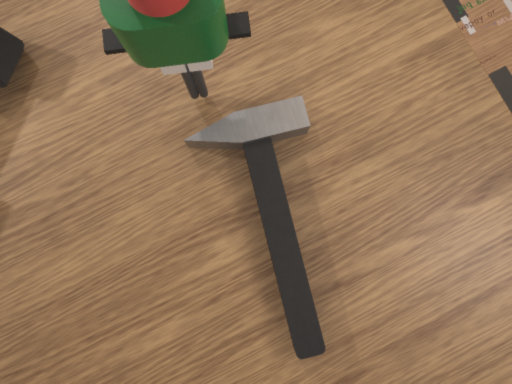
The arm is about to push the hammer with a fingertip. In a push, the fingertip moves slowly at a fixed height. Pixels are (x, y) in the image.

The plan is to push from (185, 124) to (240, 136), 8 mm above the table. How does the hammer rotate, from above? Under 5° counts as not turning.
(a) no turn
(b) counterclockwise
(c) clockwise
b
